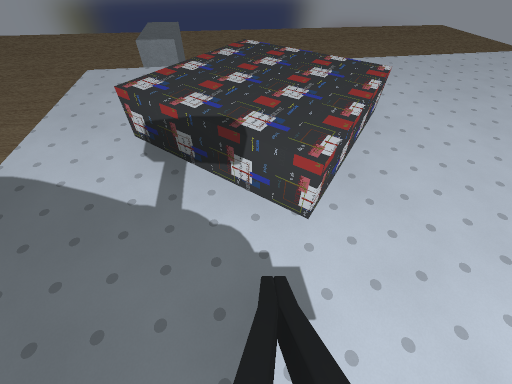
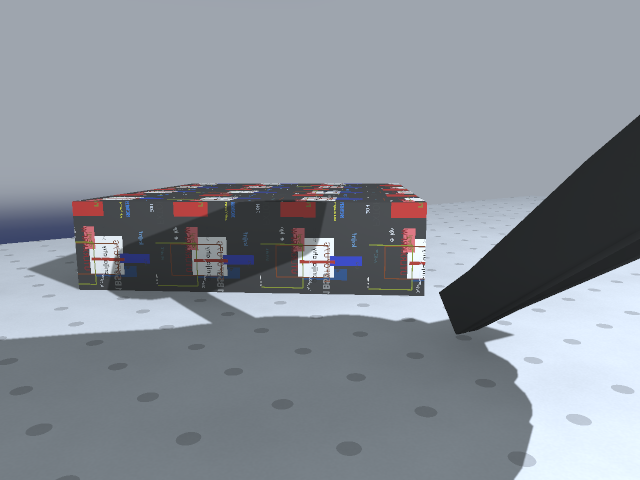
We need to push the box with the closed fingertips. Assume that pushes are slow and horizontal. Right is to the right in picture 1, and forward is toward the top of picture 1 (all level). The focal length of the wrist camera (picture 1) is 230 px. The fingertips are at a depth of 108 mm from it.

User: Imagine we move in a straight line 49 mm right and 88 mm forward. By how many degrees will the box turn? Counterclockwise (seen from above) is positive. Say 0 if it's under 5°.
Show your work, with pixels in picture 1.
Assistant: The push goes from (273, 292) to (333, 171).
In picture 1, it goes mostly up.
The center of mass is at (266, 100). Projected to the push's height, it's at (265, 113).
The push's line passes right of the center of mass.
Pushing up, right of the center of mass, turns it counterclockwise.
Answer: 13

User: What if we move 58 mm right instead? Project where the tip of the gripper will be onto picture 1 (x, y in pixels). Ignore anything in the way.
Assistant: (396, 293)

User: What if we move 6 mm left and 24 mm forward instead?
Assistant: (260, 247)

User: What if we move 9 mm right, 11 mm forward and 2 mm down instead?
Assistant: (290, 273)

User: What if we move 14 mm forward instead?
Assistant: (271, 265)

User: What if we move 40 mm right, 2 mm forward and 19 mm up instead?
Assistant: (370, 271)

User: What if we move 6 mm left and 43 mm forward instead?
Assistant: (259, 218)

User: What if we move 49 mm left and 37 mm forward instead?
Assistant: (185, 227)
